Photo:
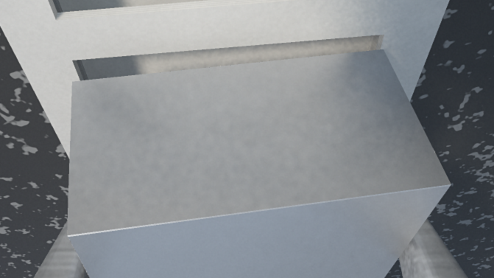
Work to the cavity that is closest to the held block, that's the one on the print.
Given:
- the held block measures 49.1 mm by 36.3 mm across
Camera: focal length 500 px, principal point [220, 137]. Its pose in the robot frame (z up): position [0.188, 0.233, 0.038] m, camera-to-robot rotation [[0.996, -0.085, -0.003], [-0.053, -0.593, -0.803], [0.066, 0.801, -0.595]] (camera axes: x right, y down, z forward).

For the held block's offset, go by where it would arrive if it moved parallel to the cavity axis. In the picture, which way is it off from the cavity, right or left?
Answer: left
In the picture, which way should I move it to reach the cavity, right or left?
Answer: right
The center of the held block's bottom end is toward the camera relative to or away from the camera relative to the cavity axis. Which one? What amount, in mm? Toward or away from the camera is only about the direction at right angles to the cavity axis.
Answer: Toward, 0.7 mm
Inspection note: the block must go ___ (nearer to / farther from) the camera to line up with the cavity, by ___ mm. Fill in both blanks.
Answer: Farther from, 0.7 mm
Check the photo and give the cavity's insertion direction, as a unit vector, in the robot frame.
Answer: [0.00, 0.00, -1.00]
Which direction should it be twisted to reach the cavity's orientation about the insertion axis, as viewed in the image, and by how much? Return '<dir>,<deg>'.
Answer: counterclockwise,3
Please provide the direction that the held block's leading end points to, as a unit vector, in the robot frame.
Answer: [-0.09, 0.00, -1.00]
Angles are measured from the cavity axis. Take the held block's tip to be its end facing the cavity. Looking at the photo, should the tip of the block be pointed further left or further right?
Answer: It should be pointed further right.
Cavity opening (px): [231, 120]
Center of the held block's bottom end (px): [229, 134]
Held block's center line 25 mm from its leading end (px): [255, 261]
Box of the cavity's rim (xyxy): [71, 34, 384, 182]
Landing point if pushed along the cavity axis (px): [228, 118]
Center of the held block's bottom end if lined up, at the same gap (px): [233, 136]
